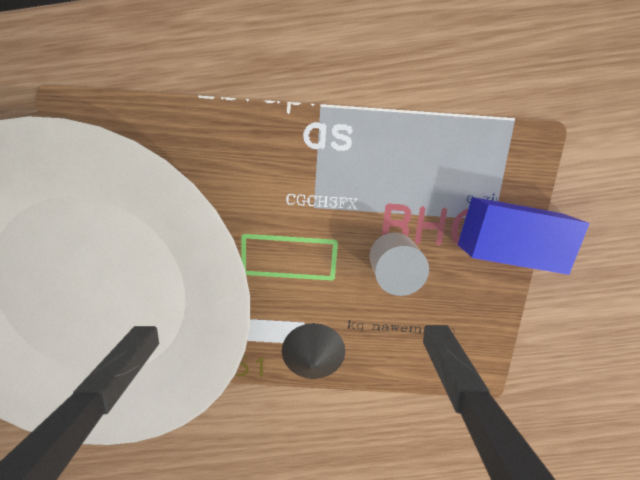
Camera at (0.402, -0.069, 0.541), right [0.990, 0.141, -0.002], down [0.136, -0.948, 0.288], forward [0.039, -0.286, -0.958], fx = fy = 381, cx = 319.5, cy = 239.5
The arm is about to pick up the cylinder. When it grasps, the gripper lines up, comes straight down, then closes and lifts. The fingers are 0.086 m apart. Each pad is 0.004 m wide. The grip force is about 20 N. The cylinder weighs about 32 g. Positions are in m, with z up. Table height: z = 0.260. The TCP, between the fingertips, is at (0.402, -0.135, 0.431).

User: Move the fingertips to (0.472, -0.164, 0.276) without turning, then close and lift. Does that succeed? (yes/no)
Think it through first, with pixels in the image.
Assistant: Open fingertips: (337, 270) and (453, 269)
Their height above the table: 0.016 m
Way in: clear.
The fingers overlap it by 0.018 m from their tips.
Width at the pads: 0.035 m
Once gripped, the pads press on it about 10° from head-on.
Weight: about 32 g
Center of mass: (397, 263), 0.006 m horizontally from the middle of where it's gripped
The pads can hold that.
Answer: yes
